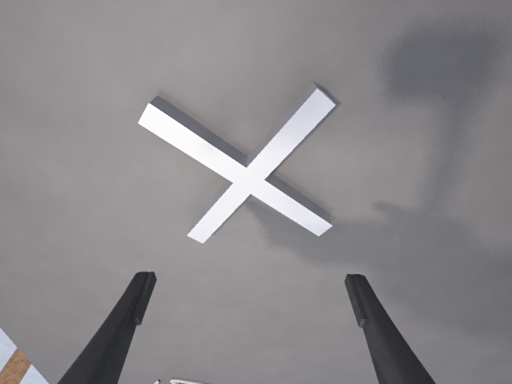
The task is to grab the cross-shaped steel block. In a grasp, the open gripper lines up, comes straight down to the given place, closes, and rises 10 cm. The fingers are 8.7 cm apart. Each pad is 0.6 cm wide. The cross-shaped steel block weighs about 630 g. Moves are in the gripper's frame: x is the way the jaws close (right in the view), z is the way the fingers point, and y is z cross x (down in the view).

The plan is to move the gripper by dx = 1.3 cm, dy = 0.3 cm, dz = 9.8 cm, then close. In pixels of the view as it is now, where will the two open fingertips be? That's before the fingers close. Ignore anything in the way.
[213, 170] and [326, 172]

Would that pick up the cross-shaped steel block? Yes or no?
Yes
